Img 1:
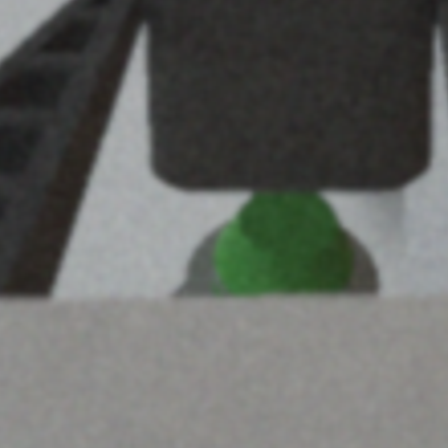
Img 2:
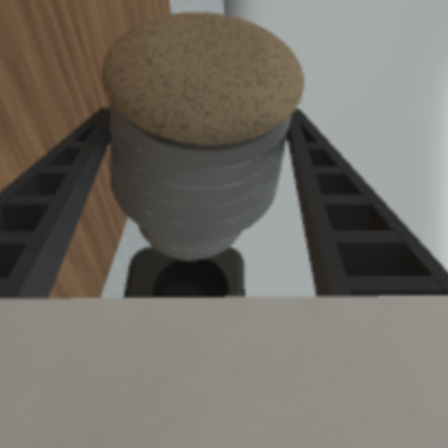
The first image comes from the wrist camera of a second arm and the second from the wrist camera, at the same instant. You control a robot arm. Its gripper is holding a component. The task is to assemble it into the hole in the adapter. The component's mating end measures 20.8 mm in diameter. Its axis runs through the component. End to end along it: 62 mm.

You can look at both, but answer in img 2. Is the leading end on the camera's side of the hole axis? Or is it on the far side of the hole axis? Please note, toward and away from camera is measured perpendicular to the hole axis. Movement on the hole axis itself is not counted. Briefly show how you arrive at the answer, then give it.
Img 2: leading end at x=189, y=236, hole at x=190, y=290
Img 1: leading end at x=288, y=219, hole at x=284, y=98
Let g be the gap along the axis, d the offset away from img 2's camera, and s the offset to the right in img 2
s ≈ 0.0 mm
In img 2 it looks 13.1 mm out along the axis: 0.53 g + 0.85 d = 13.1
In img 1 it looks 16.7 mm out along the axis: 0.85 g - 0.52 d - 0.09 s = 16.7
Solving: g = 21.0 mm, d = 2.3 mm
Answer: far side

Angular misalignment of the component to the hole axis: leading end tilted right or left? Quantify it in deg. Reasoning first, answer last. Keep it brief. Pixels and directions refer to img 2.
Leading end at x=189, y=236
50 mm back along its center line: x=203, y=89
If it were straight, that would be at x=184, y=93
The difference has a component of 19.5 px right
At about 4.33 px/mm, that's 19.5 / 4.33 = 4.5 mm
Its back end leans asin(4.5 / 50) = 5° that way, so its leading end points left
Answer: left, 5 degrees

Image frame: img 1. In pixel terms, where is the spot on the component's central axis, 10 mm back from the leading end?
x=283, y=276

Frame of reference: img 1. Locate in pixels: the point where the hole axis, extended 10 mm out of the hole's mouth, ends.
x=285, y=161

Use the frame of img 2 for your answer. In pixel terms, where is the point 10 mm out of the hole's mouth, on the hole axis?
x=190, y=269

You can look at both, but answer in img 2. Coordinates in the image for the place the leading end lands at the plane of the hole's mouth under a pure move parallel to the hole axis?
x=190, y=283

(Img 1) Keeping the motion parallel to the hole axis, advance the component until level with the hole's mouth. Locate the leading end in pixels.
x=286, y=89
